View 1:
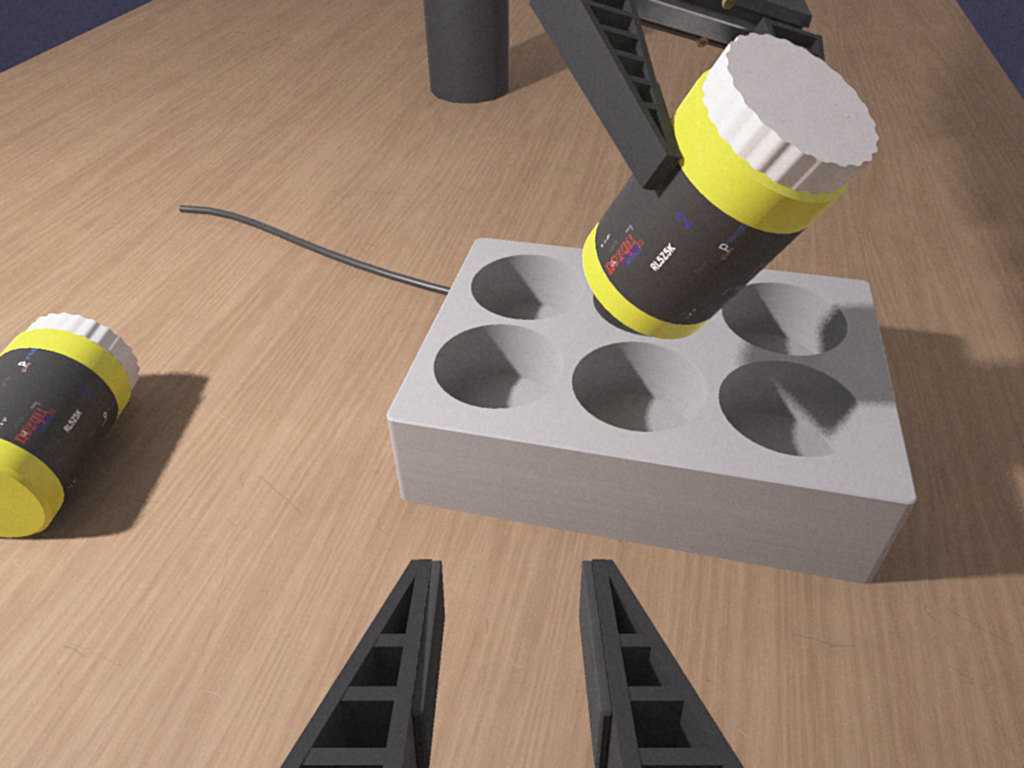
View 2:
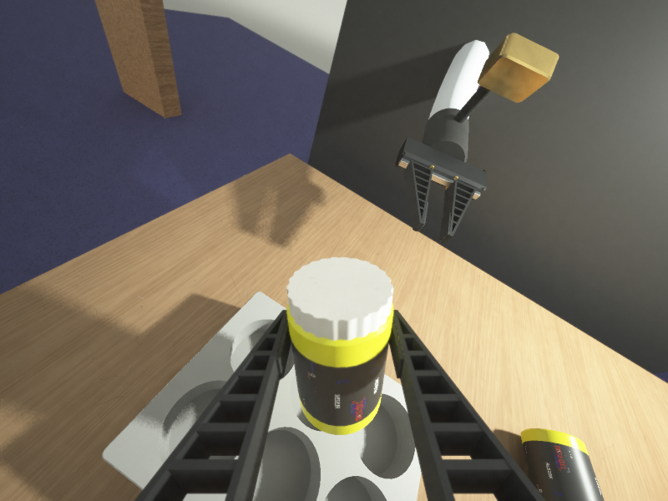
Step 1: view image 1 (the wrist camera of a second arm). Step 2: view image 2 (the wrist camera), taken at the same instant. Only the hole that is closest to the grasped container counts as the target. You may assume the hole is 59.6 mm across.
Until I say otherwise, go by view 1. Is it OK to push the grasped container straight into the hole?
No. Tilt the grasped container's rear end 25 degrees left and 12 degrees farther from the camera, pivoting on its leading end. Move the grasped container 3 mm right and 8 mm closer to the camera. Then guide it straight in.
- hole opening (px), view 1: [638, 383]
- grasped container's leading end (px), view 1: [645, 280]
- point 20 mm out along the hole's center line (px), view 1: [643, 348]
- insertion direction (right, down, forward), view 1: [0.01, 0.74, 0.67]
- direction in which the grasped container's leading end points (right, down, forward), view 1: [-0.36, 0.47, 0.80]
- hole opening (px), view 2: [323, 390]
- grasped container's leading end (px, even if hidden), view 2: [340, 390]
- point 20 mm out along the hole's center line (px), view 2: [330, 385]
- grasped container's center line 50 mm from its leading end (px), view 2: [340, 342]
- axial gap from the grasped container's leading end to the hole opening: 49 mm
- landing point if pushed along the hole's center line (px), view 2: [322, 400]
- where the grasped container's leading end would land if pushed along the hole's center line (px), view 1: [633, 371]

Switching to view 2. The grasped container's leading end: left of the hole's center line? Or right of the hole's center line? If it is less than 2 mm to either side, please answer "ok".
ok
